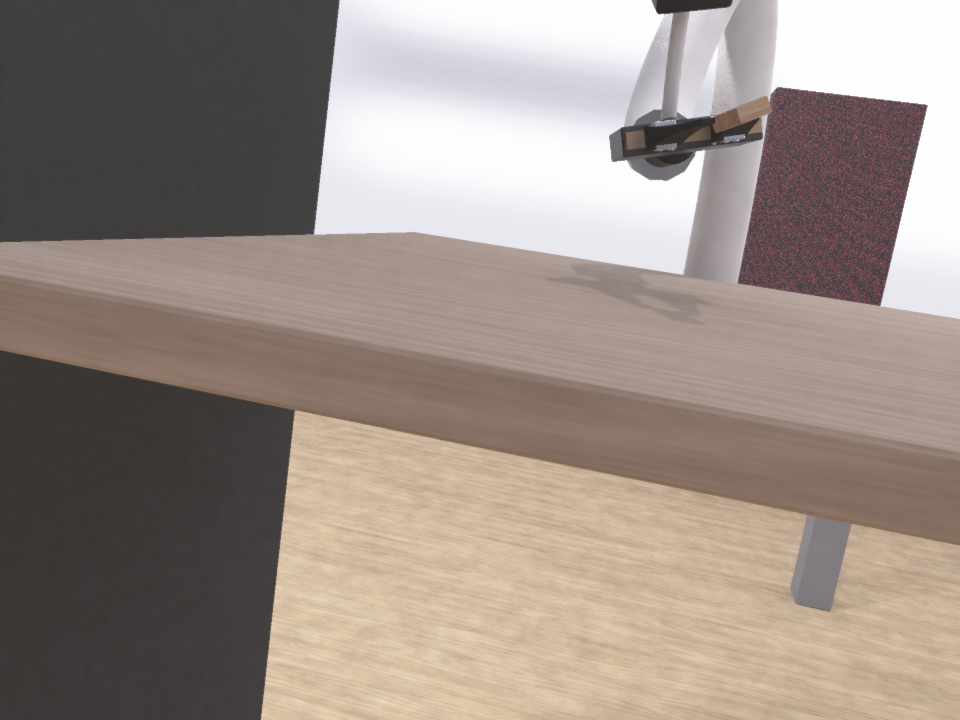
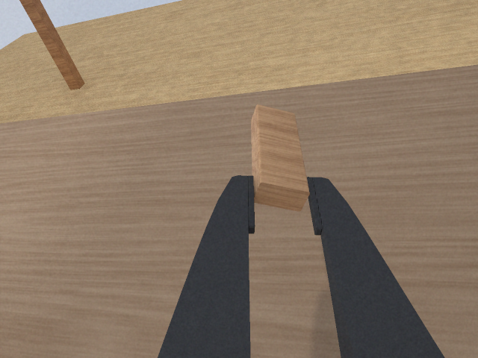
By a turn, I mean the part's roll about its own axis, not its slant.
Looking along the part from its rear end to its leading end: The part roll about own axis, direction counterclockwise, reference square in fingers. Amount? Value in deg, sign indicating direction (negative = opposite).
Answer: -14

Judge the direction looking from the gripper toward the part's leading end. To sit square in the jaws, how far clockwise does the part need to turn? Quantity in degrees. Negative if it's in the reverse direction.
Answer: -14

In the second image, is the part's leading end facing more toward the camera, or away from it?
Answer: Away
